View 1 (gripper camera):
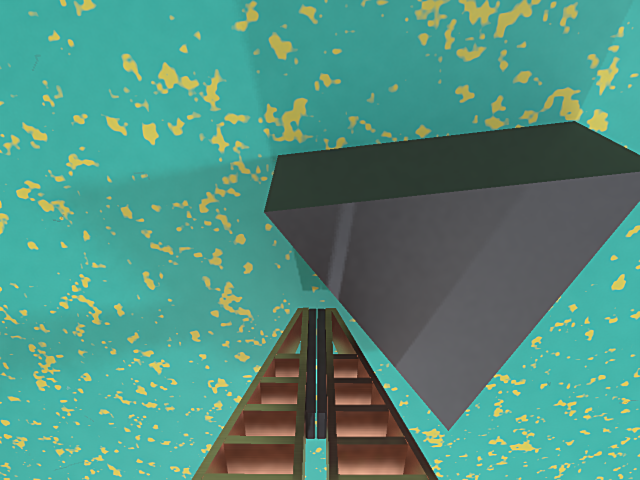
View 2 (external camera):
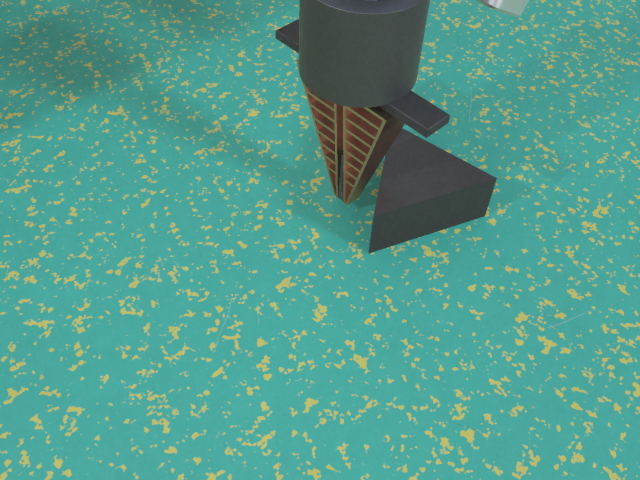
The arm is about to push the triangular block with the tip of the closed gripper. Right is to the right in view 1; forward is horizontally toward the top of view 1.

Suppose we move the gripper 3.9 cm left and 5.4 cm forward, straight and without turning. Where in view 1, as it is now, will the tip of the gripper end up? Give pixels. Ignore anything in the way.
(157, 154)

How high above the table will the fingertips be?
0.9 cm

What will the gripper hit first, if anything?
Nothing

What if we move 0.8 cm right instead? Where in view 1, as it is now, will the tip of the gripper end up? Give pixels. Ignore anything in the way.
(343, 320)

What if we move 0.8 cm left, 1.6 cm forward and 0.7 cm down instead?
(290, 264)

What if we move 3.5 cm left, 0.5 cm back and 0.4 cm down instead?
(207, 325)
